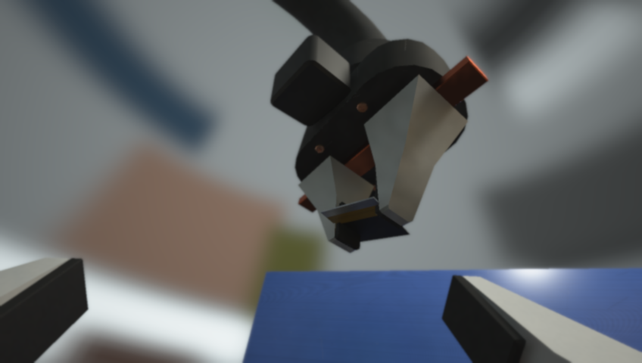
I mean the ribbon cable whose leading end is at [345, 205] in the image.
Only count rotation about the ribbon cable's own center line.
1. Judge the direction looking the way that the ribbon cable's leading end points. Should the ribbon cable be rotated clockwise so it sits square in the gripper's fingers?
yes

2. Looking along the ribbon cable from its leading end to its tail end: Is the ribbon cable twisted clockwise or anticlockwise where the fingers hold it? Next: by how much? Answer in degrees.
clockwise, 10°

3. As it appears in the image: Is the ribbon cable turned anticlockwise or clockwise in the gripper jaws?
clockwise
